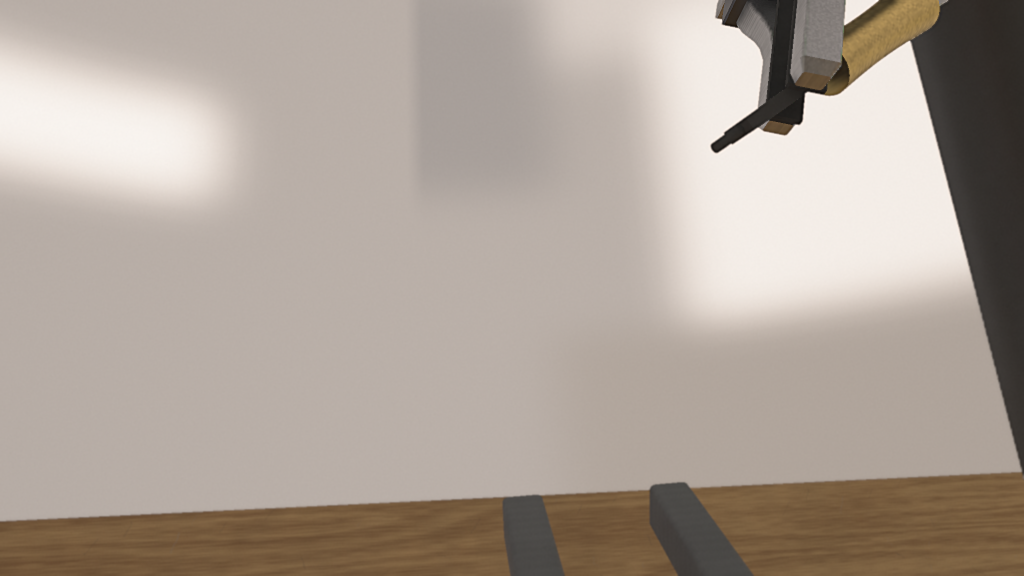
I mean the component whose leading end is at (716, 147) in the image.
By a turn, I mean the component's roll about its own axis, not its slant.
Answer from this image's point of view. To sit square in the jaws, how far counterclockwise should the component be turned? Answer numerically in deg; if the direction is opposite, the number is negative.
+14

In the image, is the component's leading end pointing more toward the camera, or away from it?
toward
